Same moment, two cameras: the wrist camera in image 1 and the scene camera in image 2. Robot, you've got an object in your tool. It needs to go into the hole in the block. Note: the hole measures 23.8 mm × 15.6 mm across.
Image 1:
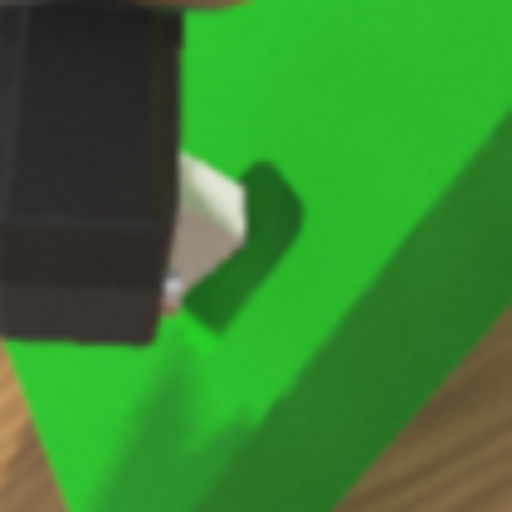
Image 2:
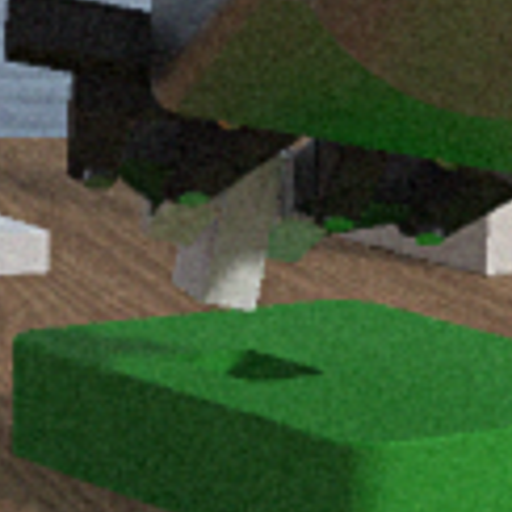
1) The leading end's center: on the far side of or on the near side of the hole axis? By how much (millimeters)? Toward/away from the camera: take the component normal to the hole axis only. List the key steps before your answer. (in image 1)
Image 1: leading end at (193, 256), hole at (230, 256)
Image 2: leading end at (212, 297), hole at (248, 364)
Let g be the gap along the axis, d the offset away from image 1's camera, and s the offset downward in image 1
s ≈ 1.6 mm
In image 1 it looks 3.9 mm out along the axis: 0.79 g + 0.61 d = 3.9
In image 2 it looks 10.4 mm out along the axis: 0.98 g + 0.17 d + 0.1 s = 10.4
Solving: g = 12.0 mm, d = -9.2 mm
Final answer: near side, 9.2 mm

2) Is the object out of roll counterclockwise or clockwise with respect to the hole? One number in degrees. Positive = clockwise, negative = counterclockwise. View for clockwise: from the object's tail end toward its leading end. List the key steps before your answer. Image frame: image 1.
Across its leading end, its midline runs from (145, 296) to (243, 213)
Matched to the hole, that would run from (147, 311) to (240, 199)
So it's rolled about 18° clockwise
Final answer: 18

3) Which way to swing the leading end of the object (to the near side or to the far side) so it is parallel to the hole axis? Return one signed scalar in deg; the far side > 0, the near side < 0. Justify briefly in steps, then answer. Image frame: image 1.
If it were straight, the object would be seen about 54° from end-on
It's seen about 61° from end-on
Its tail end leans 61 - 54 = 7° to the far side, so its leading end points to the near side
Final answer: 7
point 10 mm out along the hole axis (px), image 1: (168, 232)
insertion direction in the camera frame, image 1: [0.81, 0.27, 0.52]
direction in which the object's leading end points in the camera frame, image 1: [0.81, 0.42, 0.41]
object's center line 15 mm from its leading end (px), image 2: (231, 203)
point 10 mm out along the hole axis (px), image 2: (250, 302)
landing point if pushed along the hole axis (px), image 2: (210, 372)
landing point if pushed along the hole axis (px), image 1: (270, 285)

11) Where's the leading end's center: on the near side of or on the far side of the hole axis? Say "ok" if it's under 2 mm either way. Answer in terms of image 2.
near side

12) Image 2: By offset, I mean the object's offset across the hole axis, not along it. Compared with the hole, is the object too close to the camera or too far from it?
Too close

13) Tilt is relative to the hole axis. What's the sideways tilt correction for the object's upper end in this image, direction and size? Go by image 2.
Left, 10°
